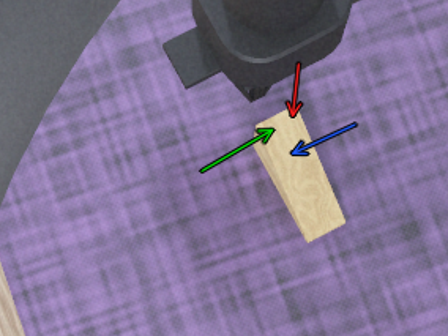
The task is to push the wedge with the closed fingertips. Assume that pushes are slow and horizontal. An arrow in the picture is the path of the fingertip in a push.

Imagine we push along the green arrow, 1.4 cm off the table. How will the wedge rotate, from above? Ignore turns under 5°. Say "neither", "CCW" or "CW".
CW
